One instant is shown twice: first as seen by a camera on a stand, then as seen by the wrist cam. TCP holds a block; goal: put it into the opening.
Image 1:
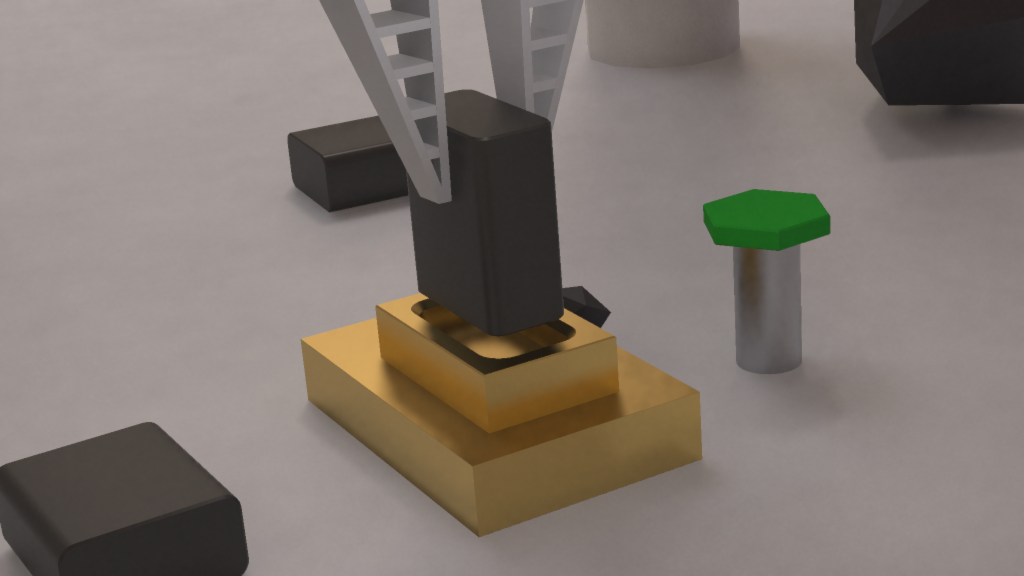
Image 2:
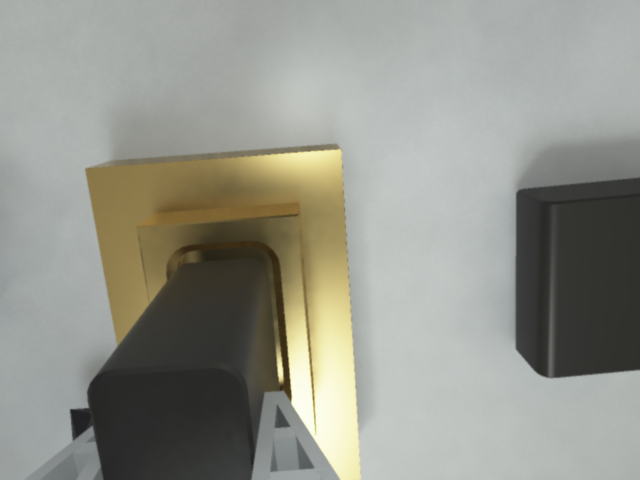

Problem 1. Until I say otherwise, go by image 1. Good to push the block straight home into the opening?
Yes. It's lined up and straight, so push it straight in.

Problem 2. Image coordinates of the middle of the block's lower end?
(489, 303)

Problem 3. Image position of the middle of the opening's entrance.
(491, 319)

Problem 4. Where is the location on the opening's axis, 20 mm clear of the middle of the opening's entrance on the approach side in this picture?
(485, 245)

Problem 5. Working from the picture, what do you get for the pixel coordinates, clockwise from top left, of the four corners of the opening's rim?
(412, 306), (488, 284), (575, 334), (495, 358)

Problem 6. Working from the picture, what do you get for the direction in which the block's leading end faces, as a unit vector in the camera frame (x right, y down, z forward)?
[0.07, 0.93, 0.37]

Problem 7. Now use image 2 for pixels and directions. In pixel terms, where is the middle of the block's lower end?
(229, 346)

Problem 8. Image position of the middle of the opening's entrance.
(231, 337)

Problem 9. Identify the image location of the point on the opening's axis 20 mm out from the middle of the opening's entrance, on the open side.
(218, 379)

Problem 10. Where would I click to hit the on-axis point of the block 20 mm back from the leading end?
(216, 391)

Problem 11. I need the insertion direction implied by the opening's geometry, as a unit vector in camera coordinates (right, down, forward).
[-0.02, -0.25, 0.97]

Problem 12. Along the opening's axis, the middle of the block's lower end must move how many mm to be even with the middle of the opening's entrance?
4 mm

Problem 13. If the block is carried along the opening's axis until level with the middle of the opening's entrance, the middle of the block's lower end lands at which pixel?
(231, 338)

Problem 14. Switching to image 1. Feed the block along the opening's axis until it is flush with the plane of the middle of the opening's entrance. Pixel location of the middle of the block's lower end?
(490, 319)
